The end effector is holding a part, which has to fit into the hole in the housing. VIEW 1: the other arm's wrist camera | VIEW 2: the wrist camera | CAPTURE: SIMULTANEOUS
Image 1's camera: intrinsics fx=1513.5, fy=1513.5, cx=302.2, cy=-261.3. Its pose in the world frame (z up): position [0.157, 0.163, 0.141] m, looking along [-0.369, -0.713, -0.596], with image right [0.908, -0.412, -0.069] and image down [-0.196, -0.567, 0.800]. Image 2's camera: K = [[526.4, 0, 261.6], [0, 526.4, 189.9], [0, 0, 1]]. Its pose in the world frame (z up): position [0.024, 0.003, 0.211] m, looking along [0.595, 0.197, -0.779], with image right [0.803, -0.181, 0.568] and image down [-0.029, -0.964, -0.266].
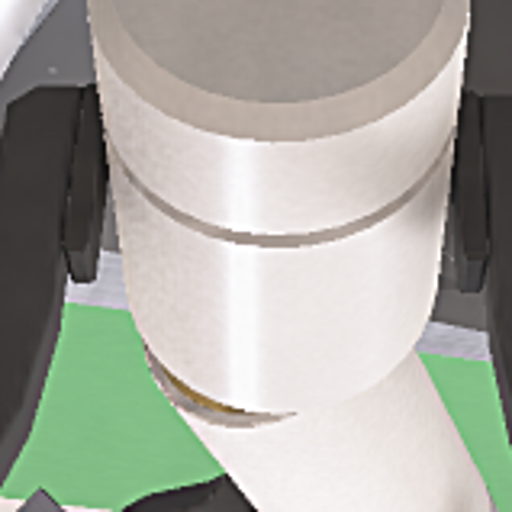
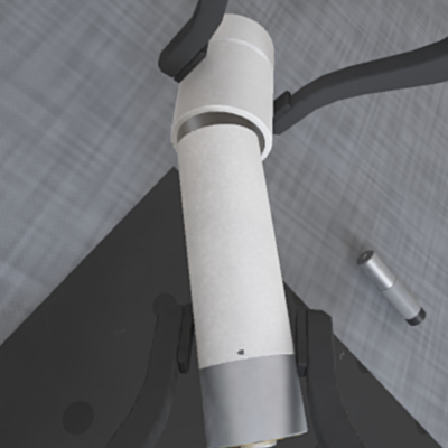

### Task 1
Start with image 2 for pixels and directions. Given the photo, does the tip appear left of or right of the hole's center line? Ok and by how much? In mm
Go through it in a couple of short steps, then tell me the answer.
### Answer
Tip at (217,144), hole at (221,142)
Gap along the axis ≈ 3.3 mm
Pushed straight in, it lands at (218,134)
Its miss has a component of 3.3 px left
Scale that way ≈ 3.8 px/mm
Offset = 3.3 / 3.8 = 0.9 mm
Answer: left, 0.9 mm

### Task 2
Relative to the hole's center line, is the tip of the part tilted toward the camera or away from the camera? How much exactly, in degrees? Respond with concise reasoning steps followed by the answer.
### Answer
If it were straight, the part would be seen about 50° from end-on
It's seen about 62° from end-on
Its rear end leans 62 - 50 = 12° away from the camera, so its tip points toward the camera
Answer: toward, 12 deg

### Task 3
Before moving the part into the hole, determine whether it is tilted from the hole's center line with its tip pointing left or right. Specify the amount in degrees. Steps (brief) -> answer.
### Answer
Tip at (217,144)
50 mm back along its center line: (244,342)
If it were straight, that would be at (198,331)
The difference has a component of 48.5 px right
At about 4.71 px/mm, that's 48.5 / 4.71 = 10.3 mm
Its rear end leans asin(10.3 / 50) = 12° that way, so its tip points left
Answer: left, 12 deg
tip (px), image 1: (254,302)
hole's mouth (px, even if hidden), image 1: (281,261)
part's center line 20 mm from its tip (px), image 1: (316,397)
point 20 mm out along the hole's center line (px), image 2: (215,204)
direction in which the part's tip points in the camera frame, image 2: [-0.15, -0.91, 0.39]
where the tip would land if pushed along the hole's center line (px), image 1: (254,282)

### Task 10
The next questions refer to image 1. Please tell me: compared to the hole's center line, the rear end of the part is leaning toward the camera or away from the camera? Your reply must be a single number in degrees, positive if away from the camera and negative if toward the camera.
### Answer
+2

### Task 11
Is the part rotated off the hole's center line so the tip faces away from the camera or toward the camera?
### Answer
toward

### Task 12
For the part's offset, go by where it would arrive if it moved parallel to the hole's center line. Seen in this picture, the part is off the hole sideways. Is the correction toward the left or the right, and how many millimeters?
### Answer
Toward the right, 2.4 mm

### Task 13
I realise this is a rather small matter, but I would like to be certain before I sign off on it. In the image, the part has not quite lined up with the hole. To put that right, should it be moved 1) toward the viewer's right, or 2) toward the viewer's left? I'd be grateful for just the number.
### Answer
1

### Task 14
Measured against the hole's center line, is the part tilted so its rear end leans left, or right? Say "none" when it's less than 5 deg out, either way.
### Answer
right

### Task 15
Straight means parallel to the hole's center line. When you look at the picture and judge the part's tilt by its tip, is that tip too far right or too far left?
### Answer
The tip is too far left.
